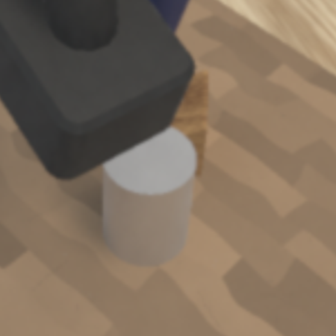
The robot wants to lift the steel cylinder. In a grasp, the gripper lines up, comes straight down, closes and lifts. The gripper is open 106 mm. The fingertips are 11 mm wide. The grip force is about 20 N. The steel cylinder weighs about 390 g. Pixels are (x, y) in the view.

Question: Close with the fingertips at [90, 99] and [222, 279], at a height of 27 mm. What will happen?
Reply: It's held firmly, and lifts cleanly.
